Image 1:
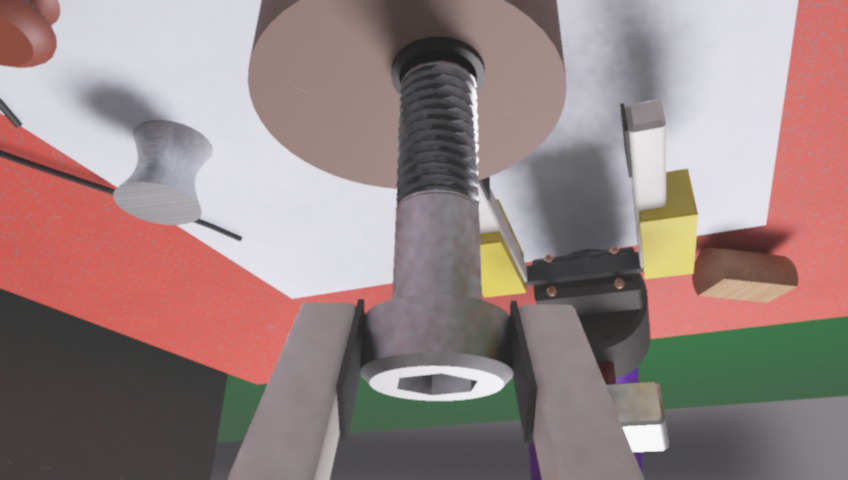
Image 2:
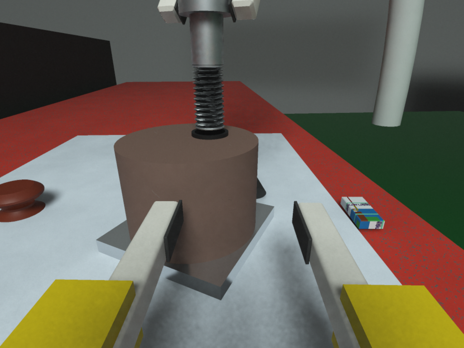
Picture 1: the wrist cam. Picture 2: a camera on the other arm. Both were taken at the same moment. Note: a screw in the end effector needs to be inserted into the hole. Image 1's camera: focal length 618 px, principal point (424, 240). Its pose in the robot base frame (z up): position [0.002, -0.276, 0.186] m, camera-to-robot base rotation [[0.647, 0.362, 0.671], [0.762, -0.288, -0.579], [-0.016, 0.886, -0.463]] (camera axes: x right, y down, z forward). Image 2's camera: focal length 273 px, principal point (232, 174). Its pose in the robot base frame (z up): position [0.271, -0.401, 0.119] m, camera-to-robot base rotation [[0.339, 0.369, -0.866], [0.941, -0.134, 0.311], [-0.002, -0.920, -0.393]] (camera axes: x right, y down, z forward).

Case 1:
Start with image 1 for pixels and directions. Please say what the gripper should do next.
It's lined up and straight, so push it straight in.
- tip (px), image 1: (438, 85)
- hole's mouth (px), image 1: (437, 78)
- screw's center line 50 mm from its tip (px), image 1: (437, 258)
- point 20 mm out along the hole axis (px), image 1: (437, 140)
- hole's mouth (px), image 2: (209, 131)
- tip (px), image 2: (209, 127)
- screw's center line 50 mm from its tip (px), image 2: (207, 44)
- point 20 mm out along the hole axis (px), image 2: (208, 100)
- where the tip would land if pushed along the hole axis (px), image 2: (210, 131)
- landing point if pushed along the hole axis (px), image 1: (438, 78)
